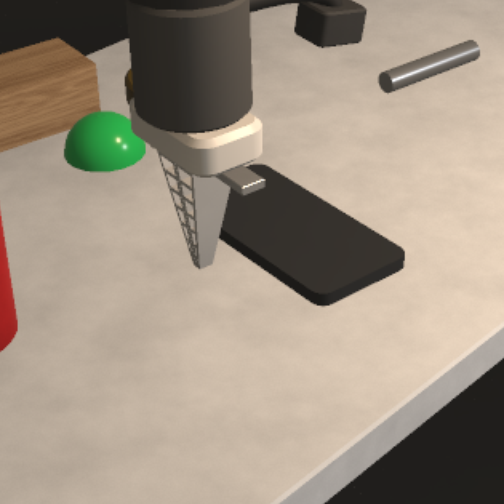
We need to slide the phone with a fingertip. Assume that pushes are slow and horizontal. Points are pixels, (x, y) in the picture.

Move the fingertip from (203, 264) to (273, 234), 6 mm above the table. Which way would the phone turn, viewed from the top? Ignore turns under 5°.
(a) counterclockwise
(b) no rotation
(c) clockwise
b
